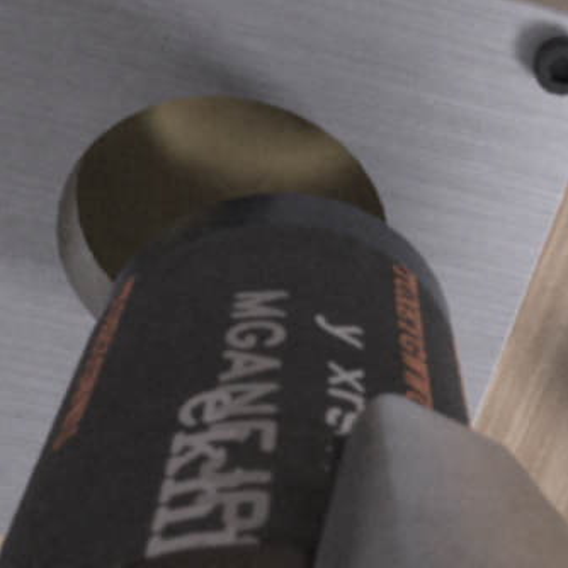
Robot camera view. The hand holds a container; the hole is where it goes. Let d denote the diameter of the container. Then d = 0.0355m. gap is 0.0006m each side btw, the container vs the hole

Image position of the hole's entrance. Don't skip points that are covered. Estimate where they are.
(224, 243)

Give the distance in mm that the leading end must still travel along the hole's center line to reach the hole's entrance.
10.7 mm

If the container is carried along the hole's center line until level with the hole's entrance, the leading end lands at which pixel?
(291, 274)

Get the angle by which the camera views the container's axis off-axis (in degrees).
35

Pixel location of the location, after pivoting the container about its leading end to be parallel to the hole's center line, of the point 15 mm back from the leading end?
(255, 465)

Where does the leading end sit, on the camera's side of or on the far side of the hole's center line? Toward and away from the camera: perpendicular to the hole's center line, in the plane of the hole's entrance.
Far side

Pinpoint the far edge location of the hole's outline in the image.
(194, 371)

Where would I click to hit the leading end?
(278, 342)

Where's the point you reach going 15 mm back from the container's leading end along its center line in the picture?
(267, 449)

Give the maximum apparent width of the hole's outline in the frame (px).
333

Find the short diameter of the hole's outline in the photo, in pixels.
276

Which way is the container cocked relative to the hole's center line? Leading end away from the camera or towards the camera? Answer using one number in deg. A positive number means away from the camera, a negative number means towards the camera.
7

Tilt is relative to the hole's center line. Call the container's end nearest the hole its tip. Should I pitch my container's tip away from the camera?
No.
